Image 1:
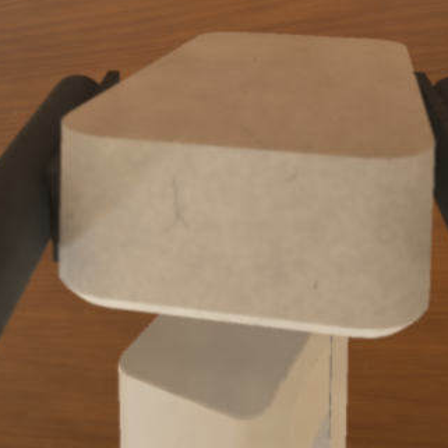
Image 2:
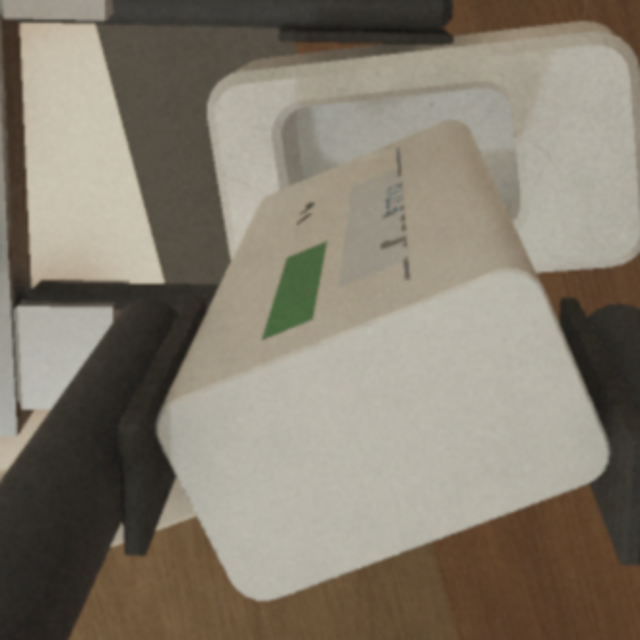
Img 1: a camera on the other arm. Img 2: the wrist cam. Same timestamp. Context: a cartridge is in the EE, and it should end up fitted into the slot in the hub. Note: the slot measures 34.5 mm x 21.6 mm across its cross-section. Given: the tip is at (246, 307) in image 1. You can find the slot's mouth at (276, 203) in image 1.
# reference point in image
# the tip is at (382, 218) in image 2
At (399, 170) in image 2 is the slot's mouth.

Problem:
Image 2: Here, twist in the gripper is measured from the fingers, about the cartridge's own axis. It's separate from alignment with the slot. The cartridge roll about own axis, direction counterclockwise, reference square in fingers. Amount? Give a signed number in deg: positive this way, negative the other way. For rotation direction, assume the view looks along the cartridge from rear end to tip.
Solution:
24
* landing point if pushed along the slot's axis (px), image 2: (391, 192)
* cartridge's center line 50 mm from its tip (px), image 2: (381, 389)
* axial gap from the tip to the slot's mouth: 12.8 mm
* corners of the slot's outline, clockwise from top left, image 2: (275, 111), (510, 86), (524, 230), (296, 249)
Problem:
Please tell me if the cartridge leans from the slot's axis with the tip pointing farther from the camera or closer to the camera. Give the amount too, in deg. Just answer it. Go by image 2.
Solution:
farther, 3°
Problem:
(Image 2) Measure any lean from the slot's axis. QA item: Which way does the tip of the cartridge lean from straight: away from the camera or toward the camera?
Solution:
The tip leans 3° away from the camera.
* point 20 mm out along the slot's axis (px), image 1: (271, 358)
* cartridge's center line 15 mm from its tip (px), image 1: (245, 415)
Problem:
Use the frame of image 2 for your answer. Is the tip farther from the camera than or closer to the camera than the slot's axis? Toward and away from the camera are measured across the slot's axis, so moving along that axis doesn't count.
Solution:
farther
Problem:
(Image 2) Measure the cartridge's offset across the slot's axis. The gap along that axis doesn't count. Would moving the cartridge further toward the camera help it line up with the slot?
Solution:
Yes
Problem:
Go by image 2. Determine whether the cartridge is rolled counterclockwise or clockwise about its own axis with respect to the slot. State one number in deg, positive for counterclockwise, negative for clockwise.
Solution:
16
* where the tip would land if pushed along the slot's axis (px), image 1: (248, 205)
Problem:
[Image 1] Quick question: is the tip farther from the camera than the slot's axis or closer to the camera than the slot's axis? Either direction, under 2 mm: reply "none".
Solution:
none
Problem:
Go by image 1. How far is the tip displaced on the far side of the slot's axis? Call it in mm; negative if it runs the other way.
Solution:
-1.1
